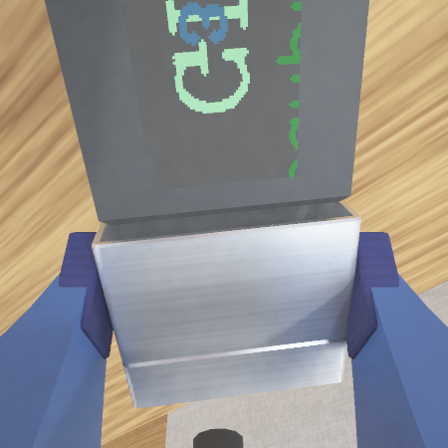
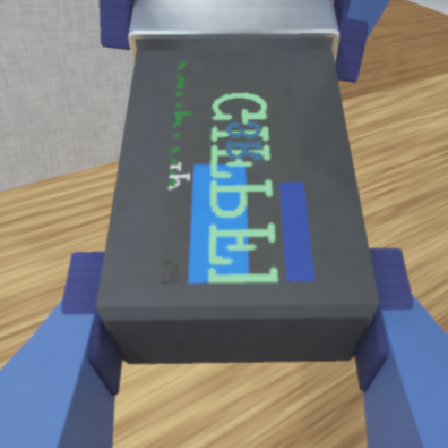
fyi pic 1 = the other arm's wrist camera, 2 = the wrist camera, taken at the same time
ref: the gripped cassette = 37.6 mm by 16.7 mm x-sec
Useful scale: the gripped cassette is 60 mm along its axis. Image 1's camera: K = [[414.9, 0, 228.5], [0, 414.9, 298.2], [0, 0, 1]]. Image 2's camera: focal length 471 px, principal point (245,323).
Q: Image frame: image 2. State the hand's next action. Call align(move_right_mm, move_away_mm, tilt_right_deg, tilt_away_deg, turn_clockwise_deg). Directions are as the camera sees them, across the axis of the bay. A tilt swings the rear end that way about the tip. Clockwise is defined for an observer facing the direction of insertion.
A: align(0.0, 0.0, 0, 0, 0)
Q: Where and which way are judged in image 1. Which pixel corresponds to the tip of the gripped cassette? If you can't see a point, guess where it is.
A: (222,198)
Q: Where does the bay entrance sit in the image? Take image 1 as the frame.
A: (222,208)
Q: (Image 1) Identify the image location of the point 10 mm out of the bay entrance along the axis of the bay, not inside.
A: (218,147)
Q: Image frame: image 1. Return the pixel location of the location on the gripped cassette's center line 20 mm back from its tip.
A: (211,60)
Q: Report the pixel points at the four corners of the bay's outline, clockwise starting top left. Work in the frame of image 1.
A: (113,202), (319,182), (353,215), (99,242)
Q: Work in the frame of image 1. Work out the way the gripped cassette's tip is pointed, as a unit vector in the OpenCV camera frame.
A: [0.06, 0.84, 0.53]
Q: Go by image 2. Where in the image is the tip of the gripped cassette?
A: (235,86)
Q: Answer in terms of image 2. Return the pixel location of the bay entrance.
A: (235,80)
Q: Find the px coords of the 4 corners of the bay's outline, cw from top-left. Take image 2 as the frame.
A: (134,38), (333,37), (320,116), (150,118)
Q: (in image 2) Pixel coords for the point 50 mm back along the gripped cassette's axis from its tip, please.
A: (238,286)
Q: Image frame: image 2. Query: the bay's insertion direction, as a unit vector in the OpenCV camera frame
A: [-0.02, -0.87, 0.49]
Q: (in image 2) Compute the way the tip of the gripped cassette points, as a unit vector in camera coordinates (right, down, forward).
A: [-0.02, -0.87, 0.49]
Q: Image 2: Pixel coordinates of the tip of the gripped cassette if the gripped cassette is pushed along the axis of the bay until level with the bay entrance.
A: (235,80)
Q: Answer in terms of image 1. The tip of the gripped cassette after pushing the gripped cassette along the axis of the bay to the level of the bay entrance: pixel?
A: (222,208)
